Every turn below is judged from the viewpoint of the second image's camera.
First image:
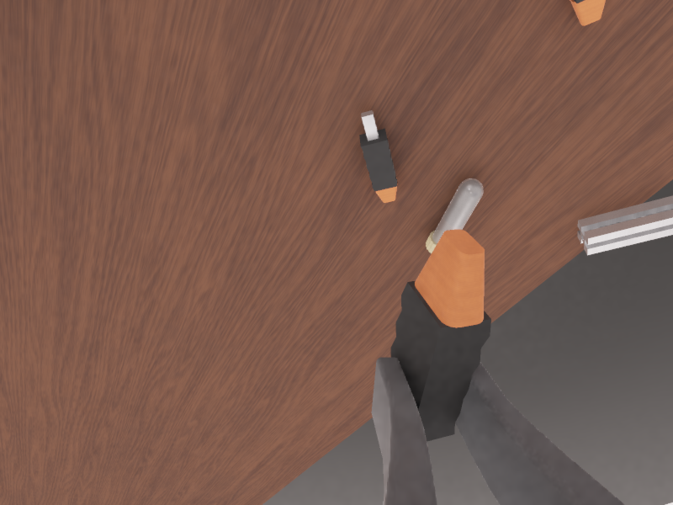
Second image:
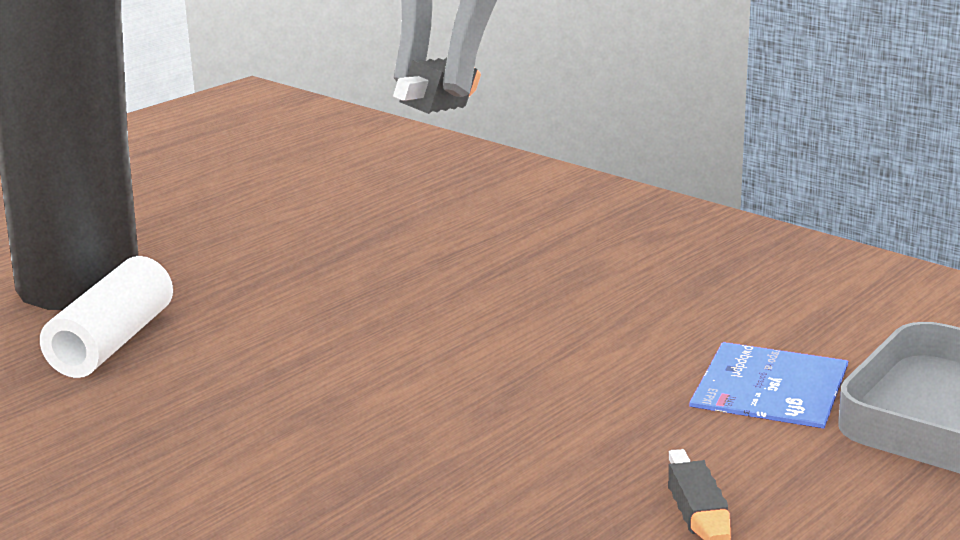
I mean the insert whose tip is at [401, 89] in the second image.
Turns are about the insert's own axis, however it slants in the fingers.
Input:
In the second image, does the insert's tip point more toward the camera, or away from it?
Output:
toward

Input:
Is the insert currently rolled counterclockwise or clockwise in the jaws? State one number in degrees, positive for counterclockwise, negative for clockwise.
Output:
-15
